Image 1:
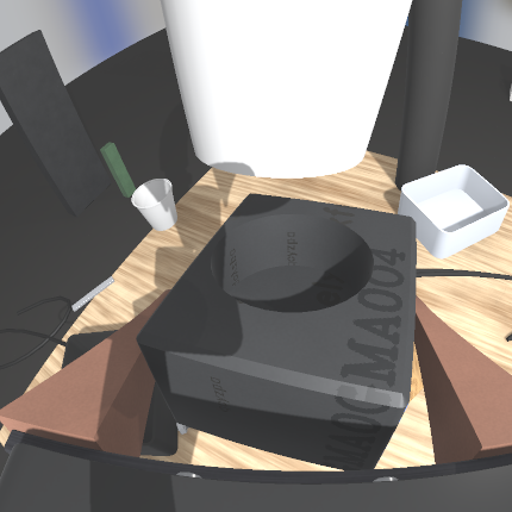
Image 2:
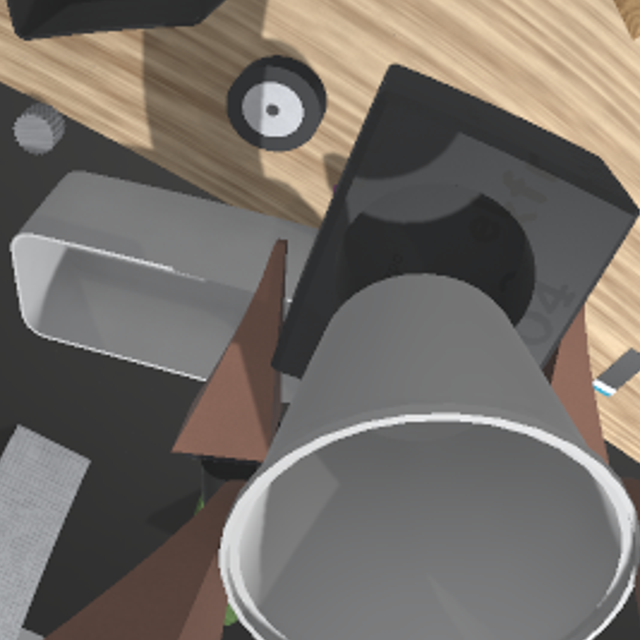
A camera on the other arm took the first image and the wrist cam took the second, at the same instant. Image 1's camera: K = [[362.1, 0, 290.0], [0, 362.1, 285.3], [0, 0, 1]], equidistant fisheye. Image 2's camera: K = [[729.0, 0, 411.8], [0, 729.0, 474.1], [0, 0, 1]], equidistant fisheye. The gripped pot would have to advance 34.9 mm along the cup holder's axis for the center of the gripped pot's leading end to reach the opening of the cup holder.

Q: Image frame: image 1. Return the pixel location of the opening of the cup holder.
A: [292, 254]
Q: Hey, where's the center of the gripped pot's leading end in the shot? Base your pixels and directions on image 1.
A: [279, 143]
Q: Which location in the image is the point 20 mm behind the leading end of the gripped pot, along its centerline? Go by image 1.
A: [282, 61]
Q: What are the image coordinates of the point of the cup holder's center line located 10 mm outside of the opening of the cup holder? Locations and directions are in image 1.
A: [292, 225]
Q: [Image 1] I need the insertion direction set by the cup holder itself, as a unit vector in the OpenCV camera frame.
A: [0.00, 0.76, 0.65]
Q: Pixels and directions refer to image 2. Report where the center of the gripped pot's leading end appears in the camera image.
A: [419, 364]
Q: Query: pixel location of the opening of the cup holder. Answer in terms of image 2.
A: [435, 278]
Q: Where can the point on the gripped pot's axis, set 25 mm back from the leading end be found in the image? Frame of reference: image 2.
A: [424, 442]
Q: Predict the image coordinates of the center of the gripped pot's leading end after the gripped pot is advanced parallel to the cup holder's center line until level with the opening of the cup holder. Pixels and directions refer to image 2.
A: [420, 287]
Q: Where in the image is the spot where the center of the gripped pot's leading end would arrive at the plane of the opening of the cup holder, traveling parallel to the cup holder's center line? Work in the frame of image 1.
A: [281, 260]
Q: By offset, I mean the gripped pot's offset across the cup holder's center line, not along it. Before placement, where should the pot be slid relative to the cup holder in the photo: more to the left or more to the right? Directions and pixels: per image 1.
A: It should be slid more to the right.
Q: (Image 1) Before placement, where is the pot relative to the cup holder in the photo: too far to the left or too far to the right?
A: It's too far to the left.
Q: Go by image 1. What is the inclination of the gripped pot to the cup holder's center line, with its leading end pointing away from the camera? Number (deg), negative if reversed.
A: 0
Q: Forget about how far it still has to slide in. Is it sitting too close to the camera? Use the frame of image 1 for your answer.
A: Yes
